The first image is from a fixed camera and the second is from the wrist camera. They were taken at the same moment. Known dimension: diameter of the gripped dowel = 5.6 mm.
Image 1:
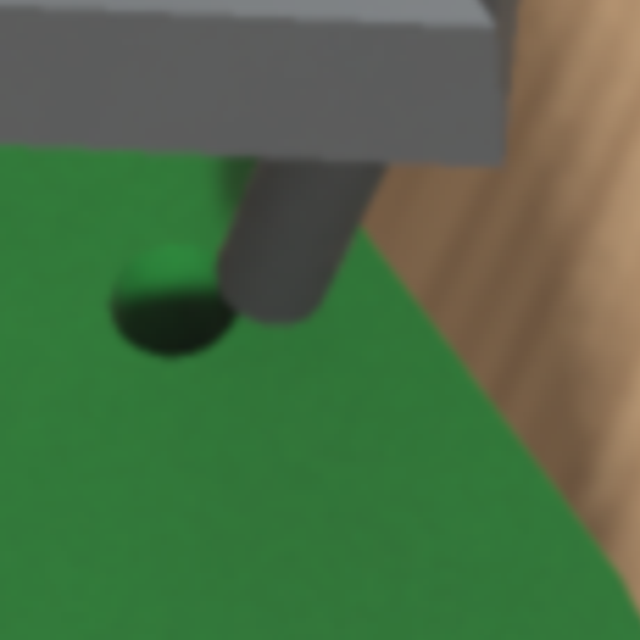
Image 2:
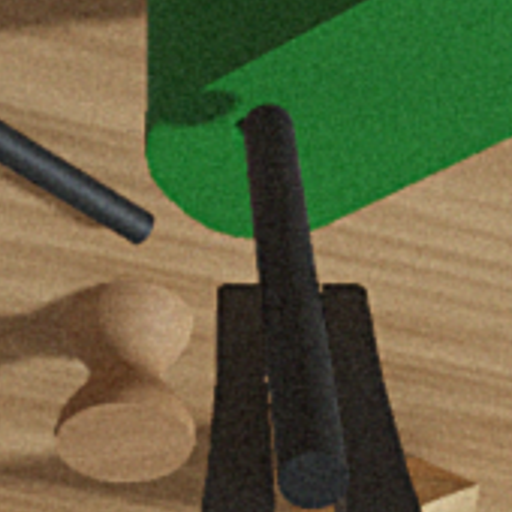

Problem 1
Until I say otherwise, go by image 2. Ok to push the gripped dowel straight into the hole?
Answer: Not yet. Tilt the gripped dowel's rear end 17° farther from the camera, pivoting on its tip. Move the gripped dowel 1.0 mm left and 5.0 mm farther from the camera. Then push it straight in.
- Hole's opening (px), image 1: [175, 300]
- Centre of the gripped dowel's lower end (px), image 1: [272, 275]
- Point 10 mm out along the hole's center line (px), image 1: [155, 189]
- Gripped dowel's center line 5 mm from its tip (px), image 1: [295, 222]
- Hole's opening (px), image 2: [259, 133]
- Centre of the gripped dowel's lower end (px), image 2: [268, 126]
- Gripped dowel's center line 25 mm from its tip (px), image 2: [283, 249]
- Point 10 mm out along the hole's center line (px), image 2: [263, 199]
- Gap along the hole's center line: 3.8 mm
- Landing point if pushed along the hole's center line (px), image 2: [266, 101]
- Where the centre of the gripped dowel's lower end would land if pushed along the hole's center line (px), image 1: [277, 316]
